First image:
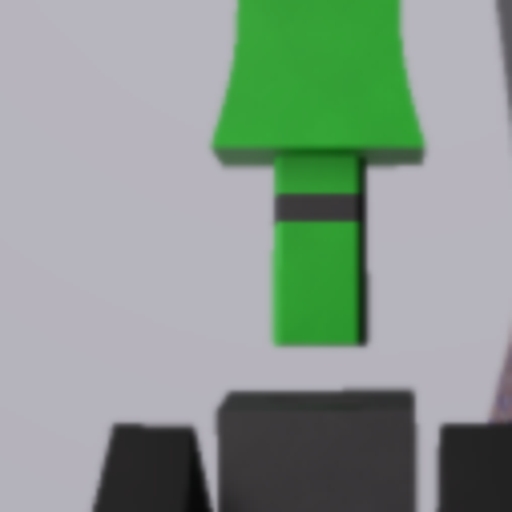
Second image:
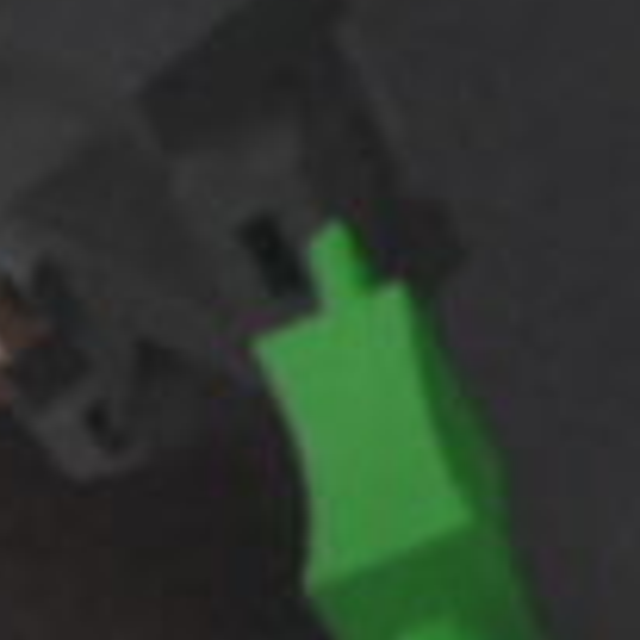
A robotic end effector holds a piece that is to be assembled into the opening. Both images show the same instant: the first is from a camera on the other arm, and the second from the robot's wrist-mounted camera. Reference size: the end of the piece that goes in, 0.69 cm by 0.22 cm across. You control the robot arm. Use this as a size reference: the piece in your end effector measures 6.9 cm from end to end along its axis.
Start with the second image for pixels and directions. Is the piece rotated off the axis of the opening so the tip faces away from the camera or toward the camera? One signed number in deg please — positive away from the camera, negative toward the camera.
4
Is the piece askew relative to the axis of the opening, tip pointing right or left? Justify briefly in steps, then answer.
Tip at (343, 267)
30 mm back along its center line: (435, 607)
If it were straight, that would be at (337, 634)
The difference has a component of 96.9 px right
At about 20.14 px/mm, that's 96.9 / 20.14 = 4.8 mm
Its rear end leans asin(4.8 / 30) = 9° that way, so its tip points left
So: left
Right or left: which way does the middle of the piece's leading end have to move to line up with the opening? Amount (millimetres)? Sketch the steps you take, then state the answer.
Tip at (343, 267), opening at (273, 257)
Gap along the axis ≈ 3.2 mm
Pushed straight in, it lands at (344, 235)
Its miss has a component of 69.1 px right
Scale that way ≈ 16.22 px/mm
Offset = 69.1 / 16.22 = 4.3 mm
So: left, 4.3 mm
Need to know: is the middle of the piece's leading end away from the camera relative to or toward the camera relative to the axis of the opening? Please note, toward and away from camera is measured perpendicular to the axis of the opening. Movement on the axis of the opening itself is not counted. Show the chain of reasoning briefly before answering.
The second image: tip at (343, 267), opening at (273, 257)
The first image: tip at (319, 345), opening at (318, 400)
Let g be the gap along the axis, d the offset away from the second image's camera, and s the offset to the right in the second image
s ≈ 4.3 mm
In the second image it looks 0.3 mm out along the axis: 0.62 g + 0.79 d - 0.02 s = 0.3
In the first image it looks 3.9 mm out along the axis: 0.99 g - 0.08 d + 0.15 s = 3.9
Solving: g = 3.1 mm, d = -2.0 mm
So: toward
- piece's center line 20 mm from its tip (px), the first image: (320, 76)
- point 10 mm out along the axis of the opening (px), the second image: (267, 362)
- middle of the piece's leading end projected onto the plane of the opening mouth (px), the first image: (320, 388)
